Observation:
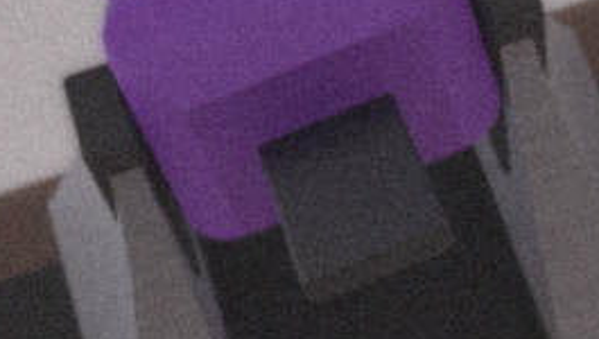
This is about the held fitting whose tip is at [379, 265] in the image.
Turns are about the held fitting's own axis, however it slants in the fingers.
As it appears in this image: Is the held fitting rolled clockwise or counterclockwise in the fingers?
Counterclockwise
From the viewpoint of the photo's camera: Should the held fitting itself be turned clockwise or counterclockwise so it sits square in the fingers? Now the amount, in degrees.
Clockwise, 5°
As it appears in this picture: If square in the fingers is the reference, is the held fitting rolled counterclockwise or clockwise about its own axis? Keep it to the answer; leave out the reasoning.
Counterclockwise
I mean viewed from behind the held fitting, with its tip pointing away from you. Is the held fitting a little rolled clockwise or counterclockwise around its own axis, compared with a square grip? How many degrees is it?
Clockwise, 5°
